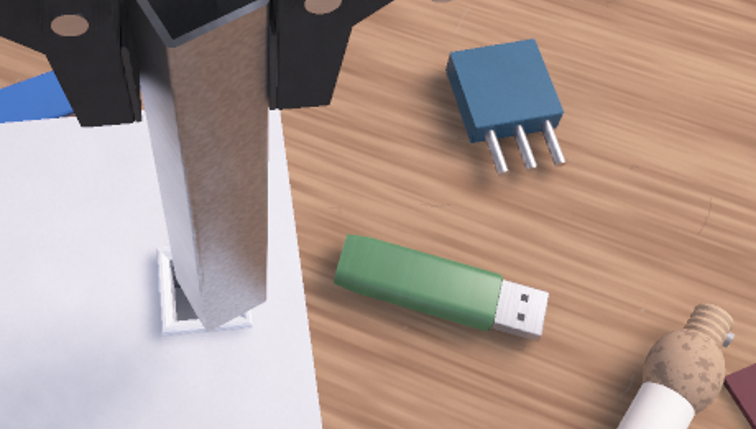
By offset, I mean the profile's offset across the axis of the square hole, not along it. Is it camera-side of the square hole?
Yes.
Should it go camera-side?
No.
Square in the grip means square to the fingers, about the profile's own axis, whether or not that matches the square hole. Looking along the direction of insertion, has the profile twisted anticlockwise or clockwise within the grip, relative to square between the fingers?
anticlockwise
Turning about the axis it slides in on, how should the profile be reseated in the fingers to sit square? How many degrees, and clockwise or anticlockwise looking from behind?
24 degrees clockwise
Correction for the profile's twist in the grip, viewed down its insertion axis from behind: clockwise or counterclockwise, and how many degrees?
Clockwise 24°
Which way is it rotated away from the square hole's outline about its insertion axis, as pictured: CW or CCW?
CCW
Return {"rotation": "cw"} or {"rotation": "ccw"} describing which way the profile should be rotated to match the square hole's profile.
{"rotation": "cw"}
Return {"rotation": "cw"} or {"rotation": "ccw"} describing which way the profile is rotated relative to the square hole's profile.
{"rotation": "ccw"}
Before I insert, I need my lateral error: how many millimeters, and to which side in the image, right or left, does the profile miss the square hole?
4.0 mm, right
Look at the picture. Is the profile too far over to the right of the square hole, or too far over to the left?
right
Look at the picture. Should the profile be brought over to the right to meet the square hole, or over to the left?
left
